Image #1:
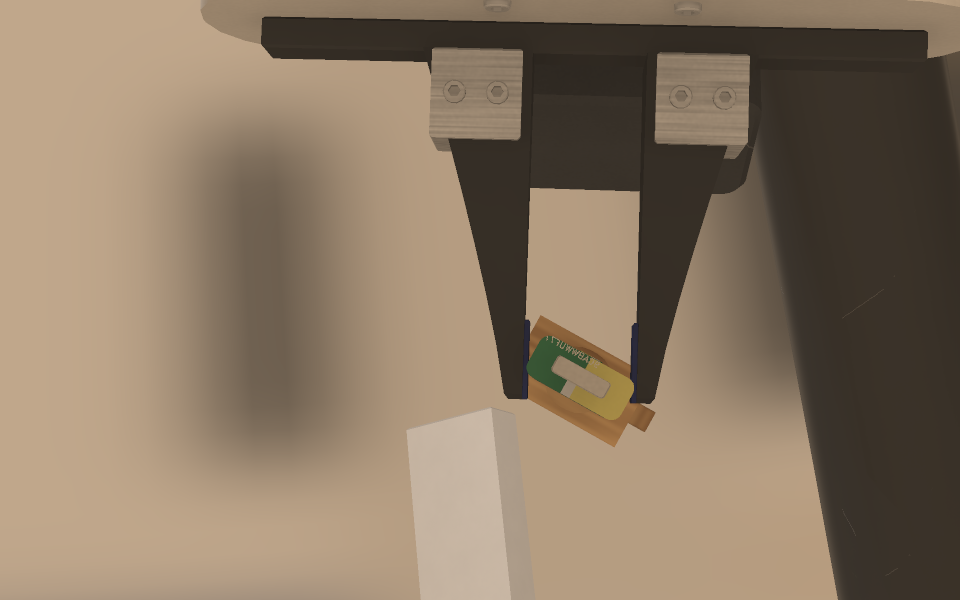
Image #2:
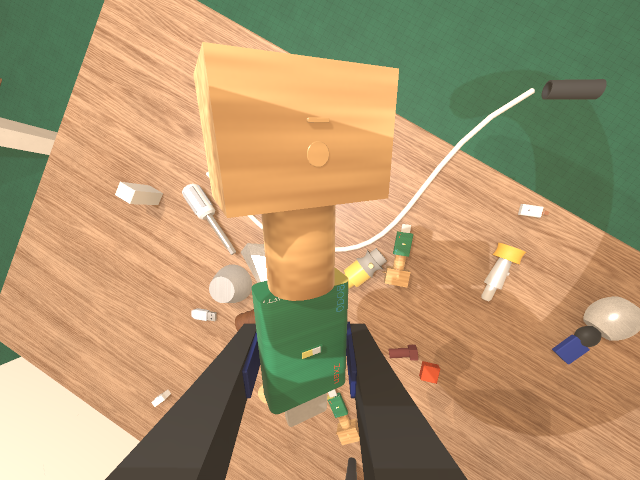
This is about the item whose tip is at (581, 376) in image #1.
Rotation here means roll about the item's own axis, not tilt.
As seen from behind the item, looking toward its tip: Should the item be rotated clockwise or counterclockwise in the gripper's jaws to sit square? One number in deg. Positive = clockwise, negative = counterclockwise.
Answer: 27

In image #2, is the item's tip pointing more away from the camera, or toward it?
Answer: away

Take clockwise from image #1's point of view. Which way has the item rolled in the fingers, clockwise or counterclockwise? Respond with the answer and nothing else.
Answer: clockwise

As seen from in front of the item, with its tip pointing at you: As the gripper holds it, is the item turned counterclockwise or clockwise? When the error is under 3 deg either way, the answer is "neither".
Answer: clockwise

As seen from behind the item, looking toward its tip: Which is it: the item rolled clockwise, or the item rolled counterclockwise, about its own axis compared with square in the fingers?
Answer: counterclockwise
